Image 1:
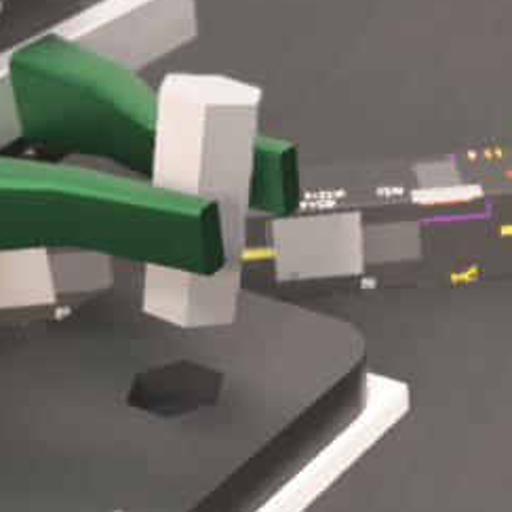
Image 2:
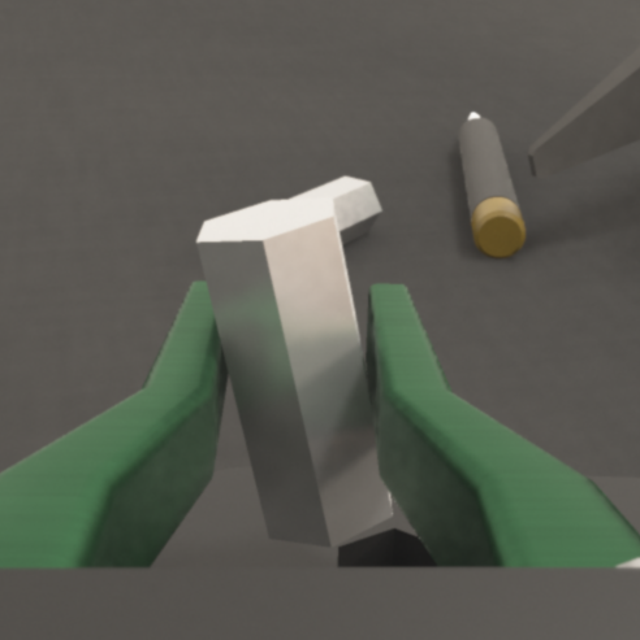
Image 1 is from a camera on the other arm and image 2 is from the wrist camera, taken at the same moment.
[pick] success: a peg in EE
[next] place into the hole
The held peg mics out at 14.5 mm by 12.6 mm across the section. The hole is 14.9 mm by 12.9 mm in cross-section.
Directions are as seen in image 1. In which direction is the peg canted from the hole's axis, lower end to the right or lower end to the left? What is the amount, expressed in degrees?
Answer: Left, 12°
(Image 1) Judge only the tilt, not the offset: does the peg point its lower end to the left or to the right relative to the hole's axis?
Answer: Left
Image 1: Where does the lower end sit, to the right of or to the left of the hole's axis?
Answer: Right
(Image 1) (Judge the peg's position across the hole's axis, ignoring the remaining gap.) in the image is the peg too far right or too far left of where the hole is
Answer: too far right
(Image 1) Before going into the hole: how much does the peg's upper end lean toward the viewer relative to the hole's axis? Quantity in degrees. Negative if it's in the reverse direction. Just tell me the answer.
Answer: -6
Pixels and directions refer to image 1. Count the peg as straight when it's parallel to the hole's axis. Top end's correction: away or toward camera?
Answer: toward
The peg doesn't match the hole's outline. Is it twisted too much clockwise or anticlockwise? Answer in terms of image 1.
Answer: anticlockwise
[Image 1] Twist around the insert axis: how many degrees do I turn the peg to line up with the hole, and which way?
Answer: 2°, clockwise
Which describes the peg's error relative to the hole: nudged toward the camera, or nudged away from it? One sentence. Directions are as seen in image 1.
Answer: It's nudged away from the camera.
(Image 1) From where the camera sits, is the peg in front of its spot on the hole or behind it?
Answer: behind
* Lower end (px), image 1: [191, 306]
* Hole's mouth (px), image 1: [175, 388]
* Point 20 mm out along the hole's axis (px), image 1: [156, 265]
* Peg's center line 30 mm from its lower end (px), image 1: [210, 99]
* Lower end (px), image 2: [330, 508]
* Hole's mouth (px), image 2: [397, 570]
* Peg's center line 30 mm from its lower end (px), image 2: [269, 232]
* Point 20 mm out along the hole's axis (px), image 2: [407, 410]
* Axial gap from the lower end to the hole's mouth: 9.1 mm
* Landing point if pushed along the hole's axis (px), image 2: [328, 579]
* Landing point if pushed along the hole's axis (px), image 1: [198, 359]
